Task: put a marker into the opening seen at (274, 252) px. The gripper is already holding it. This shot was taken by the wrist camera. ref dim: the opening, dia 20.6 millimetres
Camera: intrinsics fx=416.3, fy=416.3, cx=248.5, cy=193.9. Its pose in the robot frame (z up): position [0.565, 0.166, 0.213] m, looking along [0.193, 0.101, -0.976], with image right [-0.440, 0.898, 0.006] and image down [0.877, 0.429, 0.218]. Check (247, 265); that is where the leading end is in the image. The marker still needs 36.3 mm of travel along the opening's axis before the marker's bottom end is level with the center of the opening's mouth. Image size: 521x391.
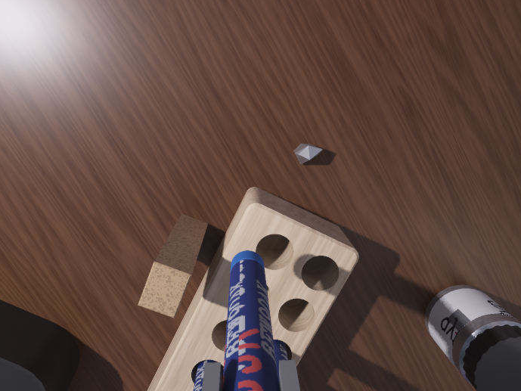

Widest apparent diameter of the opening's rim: 38 px
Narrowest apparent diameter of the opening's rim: 36 px
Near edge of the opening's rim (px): (272, 234)
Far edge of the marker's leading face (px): (248, 278)
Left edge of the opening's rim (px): (255, 253)
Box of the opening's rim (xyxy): [255, 234, 293, 269]
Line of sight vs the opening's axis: 20.8°
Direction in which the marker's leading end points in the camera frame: [-0.01, -0.23, 0.97]
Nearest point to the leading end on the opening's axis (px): (279, 280)
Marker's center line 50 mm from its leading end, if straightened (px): (247, 322)
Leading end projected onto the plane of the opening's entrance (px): (247, 239)
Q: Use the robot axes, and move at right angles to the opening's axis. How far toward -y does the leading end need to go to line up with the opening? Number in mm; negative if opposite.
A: -16.5
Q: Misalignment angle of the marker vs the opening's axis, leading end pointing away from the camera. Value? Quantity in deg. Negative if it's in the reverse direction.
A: -0.9
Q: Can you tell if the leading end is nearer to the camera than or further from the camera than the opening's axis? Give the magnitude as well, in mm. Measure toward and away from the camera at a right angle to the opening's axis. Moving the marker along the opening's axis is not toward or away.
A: Nearer, 8.8 mm
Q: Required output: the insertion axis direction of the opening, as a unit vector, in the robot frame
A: [0.00, 0.00, -1.00]
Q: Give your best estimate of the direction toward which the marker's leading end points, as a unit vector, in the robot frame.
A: [-0.01, -0.01, -1.00]
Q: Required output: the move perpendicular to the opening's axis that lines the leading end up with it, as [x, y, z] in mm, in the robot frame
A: [0.1, 16.5, 0.0]
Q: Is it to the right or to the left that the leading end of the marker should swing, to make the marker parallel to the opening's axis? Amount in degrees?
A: Right, 0.4°
